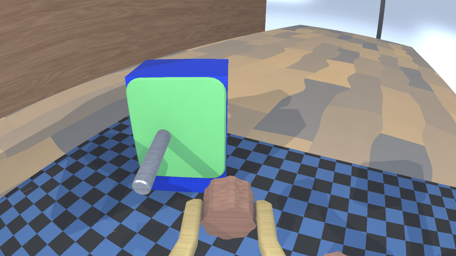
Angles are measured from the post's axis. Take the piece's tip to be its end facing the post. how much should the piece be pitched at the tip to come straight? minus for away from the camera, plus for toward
-4°
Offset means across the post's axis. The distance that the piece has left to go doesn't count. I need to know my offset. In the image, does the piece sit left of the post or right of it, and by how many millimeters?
Right of it, 34.1 mm
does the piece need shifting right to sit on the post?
no
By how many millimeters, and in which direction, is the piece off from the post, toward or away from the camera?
12.8 mm toward the camera
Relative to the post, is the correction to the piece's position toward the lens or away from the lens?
Away from the lens
